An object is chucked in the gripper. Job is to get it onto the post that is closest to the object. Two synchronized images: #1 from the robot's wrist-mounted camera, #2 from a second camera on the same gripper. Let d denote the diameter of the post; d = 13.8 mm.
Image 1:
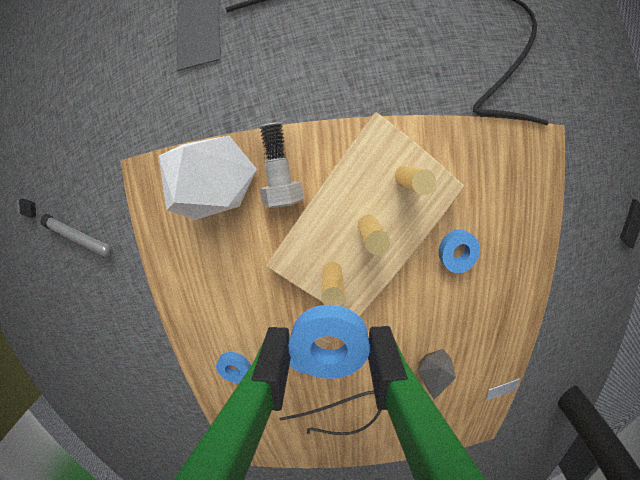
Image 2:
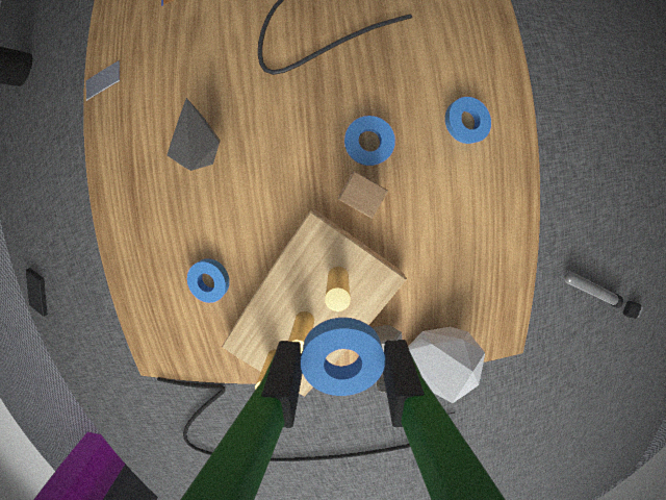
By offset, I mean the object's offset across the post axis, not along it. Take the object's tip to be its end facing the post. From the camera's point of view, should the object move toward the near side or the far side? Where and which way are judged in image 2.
Toward the near side.
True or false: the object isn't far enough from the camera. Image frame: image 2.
False
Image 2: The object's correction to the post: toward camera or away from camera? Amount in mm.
Toward camera, 4.6 mm.
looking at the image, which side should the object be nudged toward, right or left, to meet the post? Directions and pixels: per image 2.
left
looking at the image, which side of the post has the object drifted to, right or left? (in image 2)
right
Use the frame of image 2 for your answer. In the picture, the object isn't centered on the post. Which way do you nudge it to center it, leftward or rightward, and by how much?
Leftward, 2.3 mm
